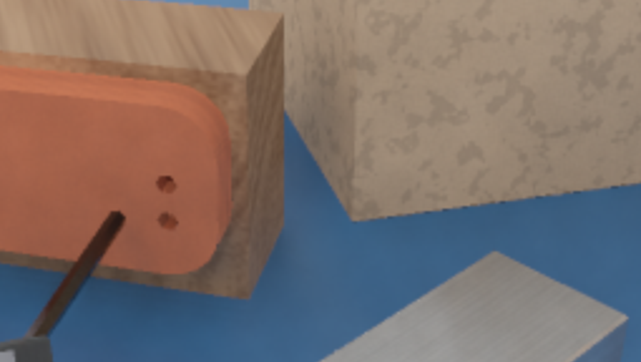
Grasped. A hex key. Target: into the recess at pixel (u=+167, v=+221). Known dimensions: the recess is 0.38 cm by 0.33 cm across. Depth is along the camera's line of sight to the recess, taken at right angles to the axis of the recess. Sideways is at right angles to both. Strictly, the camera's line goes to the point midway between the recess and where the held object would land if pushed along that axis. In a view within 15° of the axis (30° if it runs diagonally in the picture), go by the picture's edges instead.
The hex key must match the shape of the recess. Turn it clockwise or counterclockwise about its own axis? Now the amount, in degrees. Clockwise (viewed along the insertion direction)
Hard to tell from this view: somewhere between 33 degrees clockwise and 6 degrees counterclockwise. A closer look or another angle would help.
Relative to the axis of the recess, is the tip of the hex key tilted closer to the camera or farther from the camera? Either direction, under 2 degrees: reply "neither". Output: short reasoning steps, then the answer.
If it were straight, the hex key would be seen about 37° from end-on
It's seen about 36° from end-on
Its back end leans 37 - 36 = 1° closer to the camera, so its tip points farther from the camera
Answer: neither
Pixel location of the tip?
[118, 217]
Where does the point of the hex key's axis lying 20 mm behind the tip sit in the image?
[75, 280]
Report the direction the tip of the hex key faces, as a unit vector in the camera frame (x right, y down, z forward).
[0.33, -0.53, 0.78]
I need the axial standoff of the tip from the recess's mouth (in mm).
5.7
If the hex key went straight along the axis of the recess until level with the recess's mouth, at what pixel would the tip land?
[129, 200]
